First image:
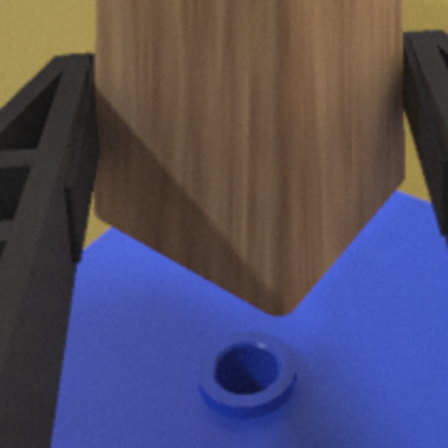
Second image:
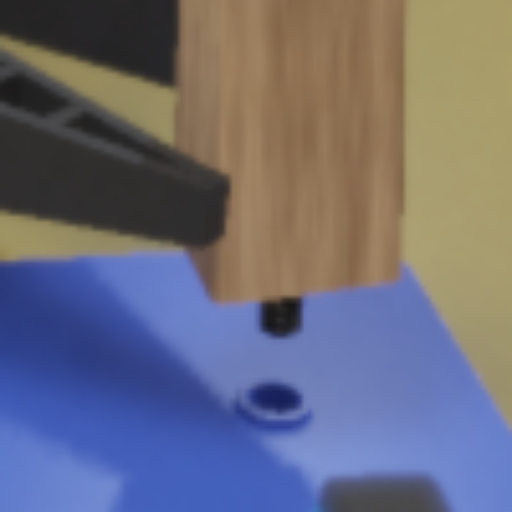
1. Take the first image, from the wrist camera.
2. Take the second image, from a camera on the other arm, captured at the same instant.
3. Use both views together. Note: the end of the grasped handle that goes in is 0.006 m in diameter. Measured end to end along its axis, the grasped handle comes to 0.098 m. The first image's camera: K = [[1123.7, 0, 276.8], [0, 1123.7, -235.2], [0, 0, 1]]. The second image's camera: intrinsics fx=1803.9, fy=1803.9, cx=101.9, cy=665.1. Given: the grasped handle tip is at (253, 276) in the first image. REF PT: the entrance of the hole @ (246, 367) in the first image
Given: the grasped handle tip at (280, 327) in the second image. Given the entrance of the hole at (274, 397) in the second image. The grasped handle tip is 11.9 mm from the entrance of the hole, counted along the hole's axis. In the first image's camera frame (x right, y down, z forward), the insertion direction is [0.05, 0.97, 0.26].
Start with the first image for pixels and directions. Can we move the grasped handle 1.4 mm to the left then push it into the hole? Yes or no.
No. Tilt the grasped handle's rear end 2.4 degrees to the left and 5.6 degrees away from the viewer, pivoting on its bottom. Then make that move, and slide it straight in.
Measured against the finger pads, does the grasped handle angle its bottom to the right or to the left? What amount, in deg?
2.5 degrees left
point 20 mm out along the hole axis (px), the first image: (236, 214)
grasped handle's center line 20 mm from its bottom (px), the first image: (252, 127)
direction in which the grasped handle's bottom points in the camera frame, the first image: [0.00, 0.94, 0.35]
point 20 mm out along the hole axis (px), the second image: (294, 270)
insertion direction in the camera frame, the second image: [-0.06, 0.73, 0.68]
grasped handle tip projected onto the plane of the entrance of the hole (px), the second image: (269, 401)
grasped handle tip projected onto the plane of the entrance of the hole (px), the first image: (258, 366)
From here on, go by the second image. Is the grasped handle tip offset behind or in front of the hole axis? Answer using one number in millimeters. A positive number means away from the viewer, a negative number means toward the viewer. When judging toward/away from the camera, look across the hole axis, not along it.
-1.2
